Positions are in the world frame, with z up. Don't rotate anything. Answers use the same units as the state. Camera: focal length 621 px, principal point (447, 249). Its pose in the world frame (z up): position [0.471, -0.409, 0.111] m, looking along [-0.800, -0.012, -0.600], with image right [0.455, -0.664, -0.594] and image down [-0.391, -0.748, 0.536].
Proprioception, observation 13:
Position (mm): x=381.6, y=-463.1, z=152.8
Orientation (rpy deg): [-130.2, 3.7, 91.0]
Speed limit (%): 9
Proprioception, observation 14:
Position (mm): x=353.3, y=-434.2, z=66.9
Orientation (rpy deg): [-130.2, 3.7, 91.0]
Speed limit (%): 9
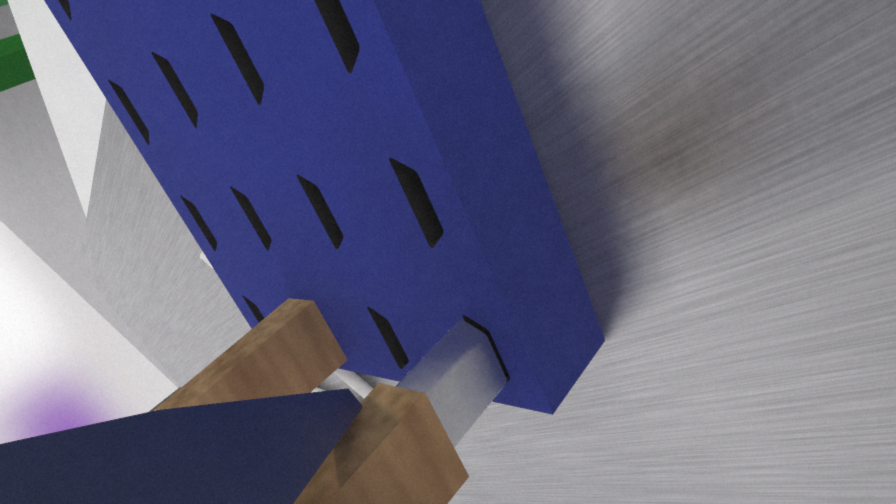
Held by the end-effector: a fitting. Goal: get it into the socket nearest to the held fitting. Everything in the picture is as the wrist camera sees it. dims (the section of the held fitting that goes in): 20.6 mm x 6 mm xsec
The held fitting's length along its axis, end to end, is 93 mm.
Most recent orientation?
[-130.2, 3.7, 91.0]
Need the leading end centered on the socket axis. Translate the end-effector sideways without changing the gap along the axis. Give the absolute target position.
x=353.2, y=-434.2, z=66.9
